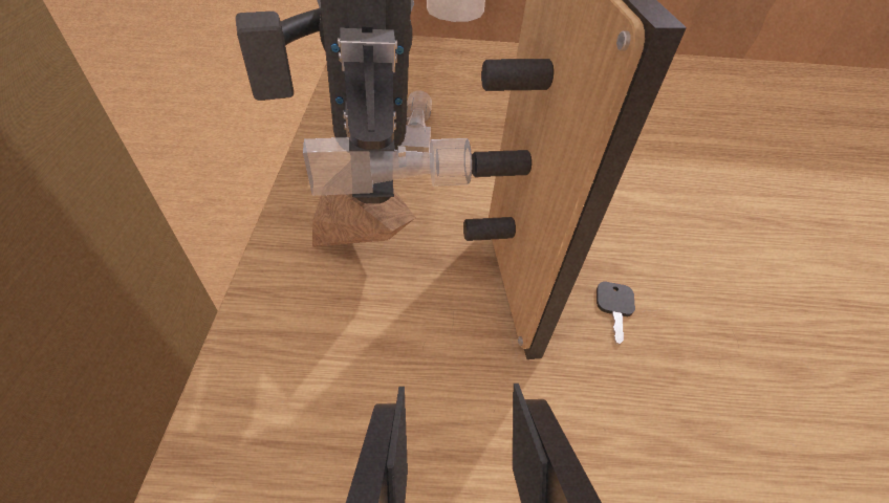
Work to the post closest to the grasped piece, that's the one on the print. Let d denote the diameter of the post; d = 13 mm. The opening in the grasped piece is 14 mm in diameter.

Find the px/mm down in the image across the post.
2.0
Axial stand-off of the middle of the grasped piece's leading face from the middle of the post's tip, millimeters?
2.8 mm
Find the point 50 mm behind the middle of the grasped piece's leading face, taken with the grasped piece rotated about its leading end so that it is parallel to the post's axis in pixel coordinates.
(368, 165)
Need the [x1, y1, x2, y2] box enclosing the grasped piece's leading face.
[463, 138, 472, 184]
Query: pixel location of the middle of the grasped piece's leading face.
(467, 161)
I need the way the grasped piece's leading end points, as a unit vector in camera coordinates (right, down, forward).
[0.99, -0.06, 0.12]
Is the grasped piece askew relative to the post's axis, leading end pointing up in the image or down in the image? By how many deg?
0°
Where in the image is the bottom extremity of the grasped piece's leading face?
(468, 184)
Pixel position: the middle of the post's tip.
(472, 164)
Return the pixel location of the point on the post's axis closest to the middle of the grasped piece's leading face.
(467, 164)
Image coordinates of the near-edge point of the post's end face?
(475, 164)
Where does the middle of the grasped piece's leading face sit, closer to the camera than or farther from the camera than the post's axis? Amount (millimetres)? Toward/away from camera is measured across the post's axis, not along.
Unclear from this view: probably between 5.0 mm closer and 7.0 mm farther. A closer look or another angle would help.
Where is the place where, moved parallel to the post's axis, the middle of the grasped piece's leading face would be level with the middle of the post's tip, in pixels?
(473, 161)
